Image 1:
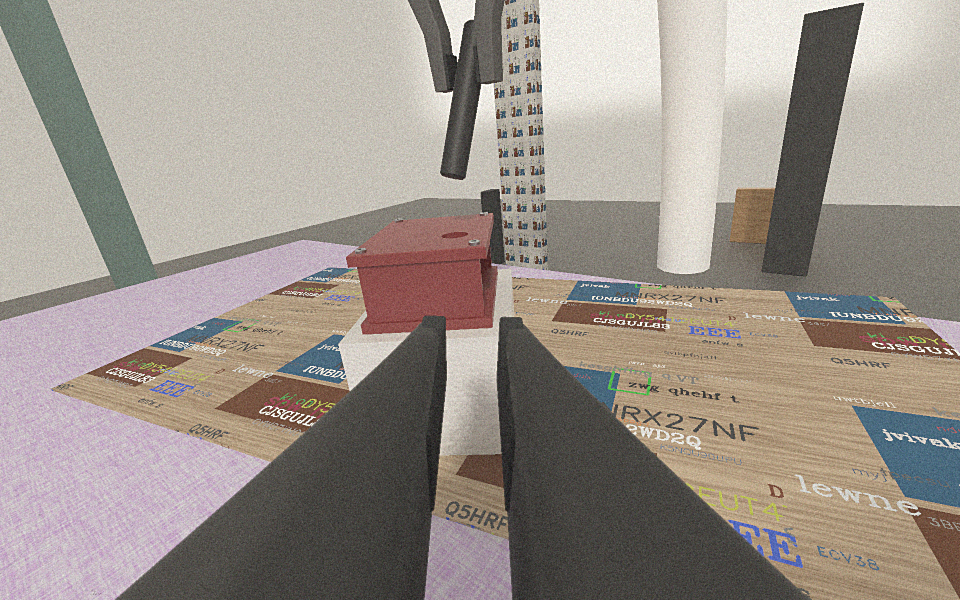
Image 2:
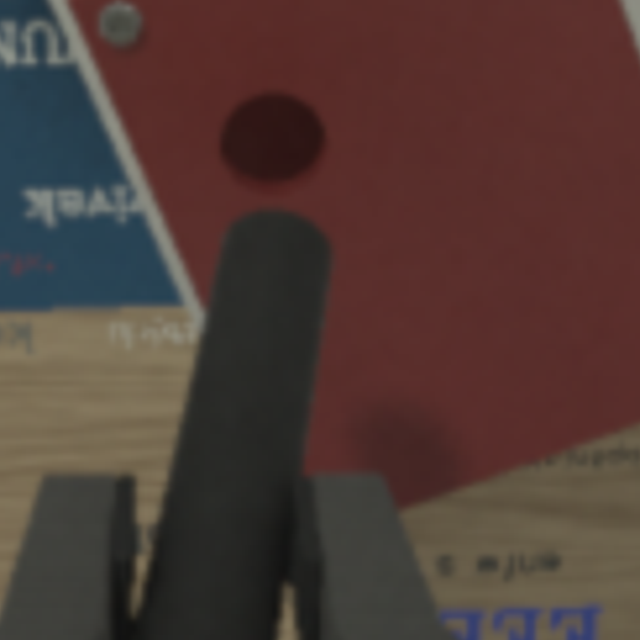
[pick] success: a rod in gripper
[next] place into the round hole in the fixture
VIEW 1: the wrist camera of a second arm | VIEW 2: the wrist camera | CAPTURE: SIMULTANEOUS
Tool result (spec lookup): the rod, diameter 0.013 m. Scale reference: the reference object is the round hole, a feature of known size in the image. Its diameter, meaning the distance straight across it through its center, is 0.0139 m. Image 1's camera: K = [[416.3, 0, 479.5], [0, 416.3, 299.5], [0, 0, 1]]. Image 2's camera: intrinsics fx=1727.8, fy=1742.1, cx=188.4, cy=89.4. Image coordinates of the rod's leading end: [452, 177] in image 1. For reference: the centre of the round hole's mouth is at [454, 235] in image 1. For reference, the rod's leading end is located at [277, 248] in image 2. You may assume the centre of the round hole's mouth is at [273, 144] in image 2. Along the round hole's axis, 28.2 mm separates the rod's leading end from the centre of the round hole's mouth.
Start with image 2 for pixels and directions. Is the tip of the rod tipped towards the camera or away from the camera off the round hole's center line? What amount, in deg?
Towards, 18°
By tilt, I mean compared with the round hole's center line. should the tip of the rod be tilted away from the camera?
yes
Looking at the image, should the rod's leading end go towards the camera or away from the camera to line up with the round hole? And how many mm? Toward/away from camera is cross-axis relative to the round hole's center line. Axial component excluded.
Towards, 3.9 mm
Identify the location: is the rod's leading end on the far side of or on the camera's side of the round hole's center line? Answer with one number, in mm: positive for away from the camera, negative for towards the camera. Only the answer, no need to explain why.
+3.9
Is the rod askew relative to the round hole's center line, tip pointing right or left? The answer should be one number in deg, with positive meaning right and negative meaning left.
+9
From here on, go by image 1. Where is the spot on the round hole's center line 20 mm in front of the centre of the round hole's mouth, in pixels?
[450, 195]
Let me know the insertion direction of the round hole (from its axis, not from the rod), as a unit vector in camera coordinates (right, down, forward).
[0.09, 0.92, 0.37]
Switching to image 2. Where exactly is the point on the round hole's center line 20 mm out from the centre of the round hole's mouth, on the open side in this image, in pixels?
[277, 193]
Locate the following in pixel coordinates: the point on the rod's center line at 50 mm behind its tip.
[213, 594]
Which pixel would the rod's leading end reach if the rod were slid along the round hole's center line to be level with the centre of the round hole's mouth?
[272, 173]
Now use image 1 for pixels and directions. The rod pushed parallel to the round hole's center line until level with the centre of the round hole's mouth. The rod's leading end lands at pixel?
[458, 233]
